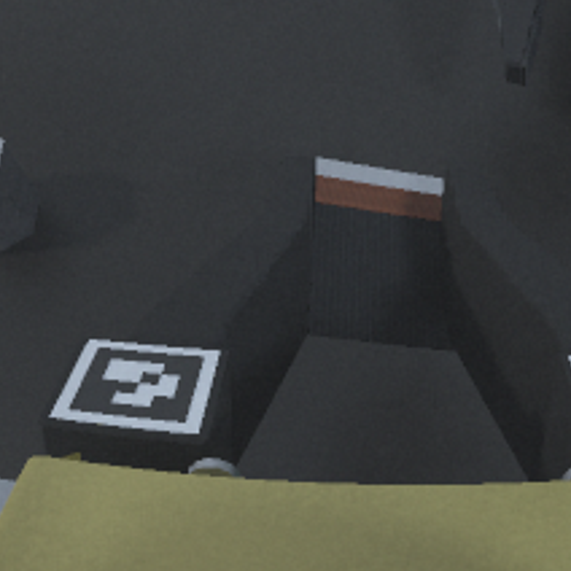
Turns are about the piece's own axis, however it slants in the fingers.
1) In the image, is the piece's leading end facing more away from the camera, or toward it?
away

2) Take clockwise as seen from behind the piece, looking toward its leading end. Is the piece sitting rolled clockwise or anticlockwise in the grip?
clockwise

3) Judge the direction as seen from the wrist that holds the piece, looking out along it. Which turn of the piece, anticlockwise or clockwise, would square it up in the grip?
anticlockwise

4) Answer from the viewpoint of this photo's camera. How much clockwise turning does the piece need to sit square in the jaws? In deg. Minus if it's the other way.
-15

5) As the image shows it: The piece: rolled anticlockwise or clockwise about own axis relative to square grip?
clockwise
